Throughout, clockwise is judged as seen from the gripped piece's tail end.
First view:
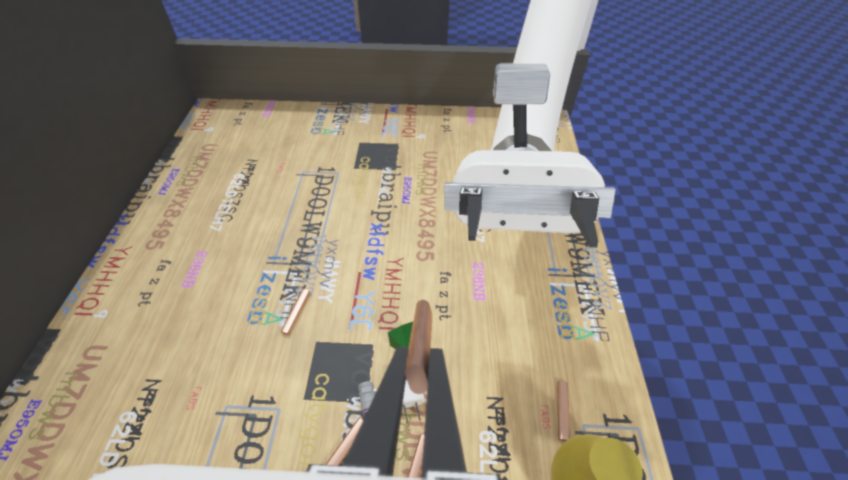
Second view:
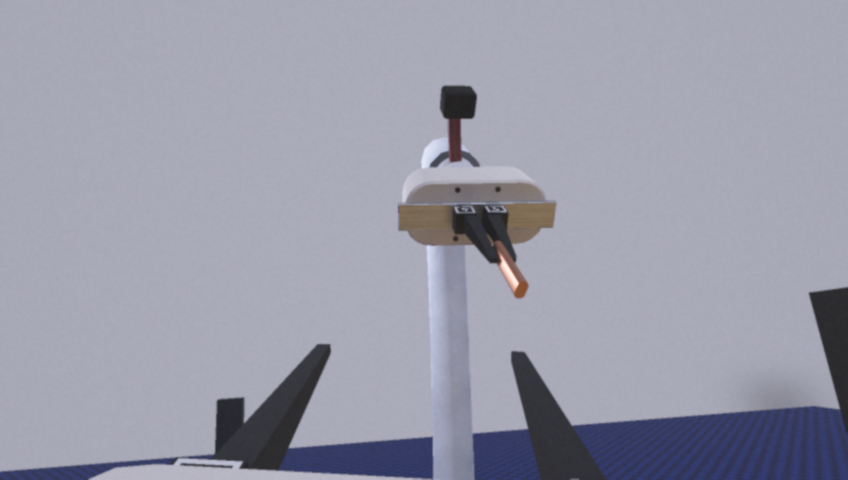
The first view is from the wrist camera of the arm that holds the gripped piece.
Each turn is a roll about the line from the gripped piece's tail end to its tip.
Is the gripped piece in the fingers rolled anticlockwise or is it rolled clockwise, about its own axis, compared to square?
anticlockwise
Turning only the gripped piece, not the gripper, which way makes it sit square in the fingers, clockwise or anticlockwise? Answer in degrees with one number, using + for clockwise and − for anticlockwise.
16.2
